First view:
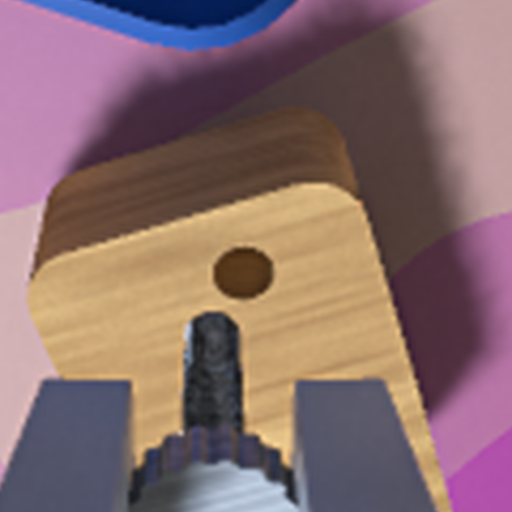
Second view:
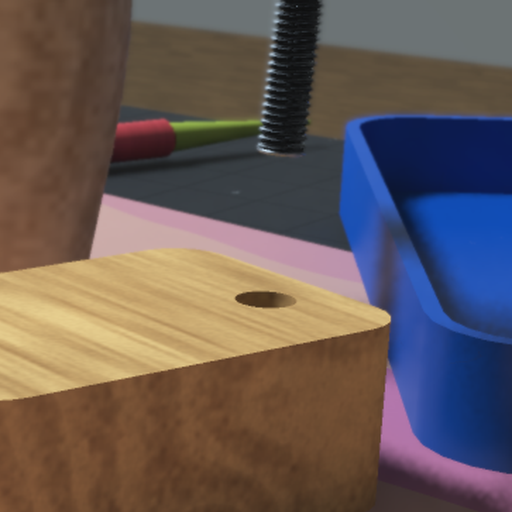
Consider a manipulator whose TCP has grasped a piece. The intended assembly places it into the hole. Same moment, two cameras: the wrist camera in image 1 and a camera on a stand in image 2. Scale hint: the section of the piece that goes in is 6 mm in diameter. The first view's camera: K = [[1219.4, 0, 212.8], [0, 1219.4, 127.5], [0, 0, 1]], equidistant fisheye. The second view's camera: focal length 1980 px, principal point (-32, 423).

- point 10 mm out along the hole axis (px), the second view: (270, 218)
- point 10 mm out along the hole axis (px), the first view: (248, 318)
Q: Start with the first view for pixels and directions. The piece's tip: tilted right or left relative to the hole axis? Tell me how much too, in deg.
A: 1° right
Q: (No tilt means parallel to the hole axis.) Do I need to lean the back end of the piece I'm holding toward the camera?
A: No.
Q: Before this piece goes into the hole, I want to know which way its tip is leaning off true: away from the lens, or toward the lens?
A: Away from the lens
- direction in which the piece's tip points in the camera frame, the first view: [0.00, -0.32, 0.95]
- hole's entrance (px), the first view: (243, 273)
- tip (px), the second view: (280, 152)
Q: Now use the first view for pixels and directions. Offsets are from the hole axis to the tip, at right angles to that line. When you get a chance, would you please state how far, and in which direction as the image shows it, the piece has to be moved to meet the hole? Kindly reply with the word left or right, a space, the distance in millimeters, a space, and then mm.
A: right 3.9 mm
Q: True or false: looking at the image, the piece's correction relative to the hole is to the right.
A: True
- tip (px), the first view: (212, 334)
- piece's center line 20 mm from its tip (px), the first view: (212, 437)
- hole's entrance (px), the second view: (265, 299)
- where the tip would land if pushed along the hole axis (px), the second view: (272, 289)
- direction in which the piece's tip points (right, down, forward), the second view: [-0.09, 0.95, 0.29]
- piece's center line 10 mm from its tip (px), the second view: (291, 68)
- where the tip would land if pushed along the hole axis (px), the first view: (209, 255)
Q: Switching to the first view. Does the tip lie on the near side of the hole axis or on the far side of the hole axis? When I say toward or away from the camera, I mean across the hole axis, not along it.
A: near side
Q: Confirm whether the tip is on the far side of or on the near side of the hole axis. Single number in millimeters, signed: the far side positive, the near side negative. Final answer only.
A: -2.8
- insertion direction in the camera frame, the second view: [-0.01, 0.94, 0.33]
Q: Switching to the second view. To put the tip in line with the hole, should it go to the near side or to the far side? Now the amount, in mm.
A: 4.8 mm to the near side
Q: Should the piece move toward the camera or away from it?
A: toward
